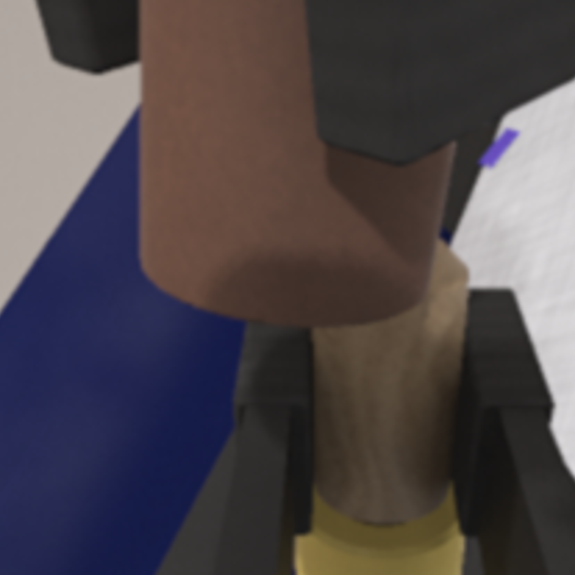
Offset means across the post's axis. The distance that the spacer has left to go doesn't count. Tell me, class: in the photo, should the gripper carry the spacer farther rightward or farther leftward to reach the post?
It should carry it farther rightward.
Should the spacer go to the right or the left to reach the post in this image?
The right
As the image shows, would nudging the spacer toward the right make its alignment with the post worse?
No
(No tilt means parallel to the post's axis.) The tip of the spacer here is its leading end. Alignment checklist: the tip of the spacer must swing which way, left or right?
right
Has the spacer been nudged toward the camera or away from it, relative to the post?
Toward it
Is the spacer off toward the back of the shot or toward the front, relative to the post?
Toward the front
